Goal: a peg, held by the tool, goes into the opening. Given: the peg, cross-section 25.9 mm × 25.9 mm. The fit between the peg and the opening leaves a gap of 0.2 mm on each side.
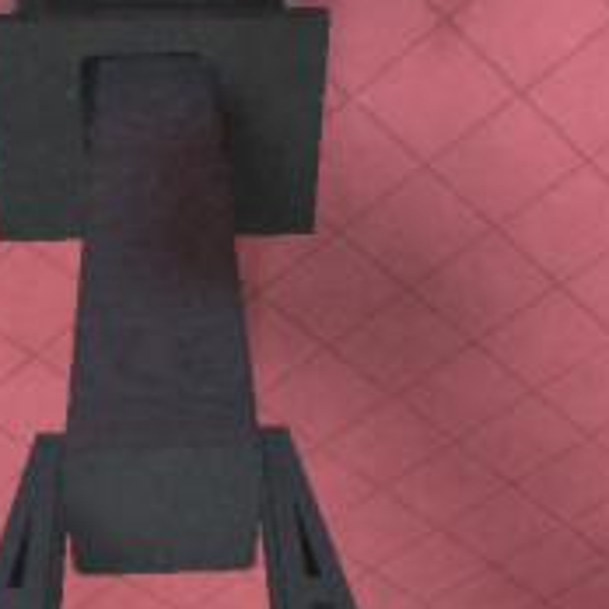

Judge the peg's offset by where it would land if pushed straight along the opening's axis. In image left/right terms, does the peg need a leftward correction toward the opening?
Yes
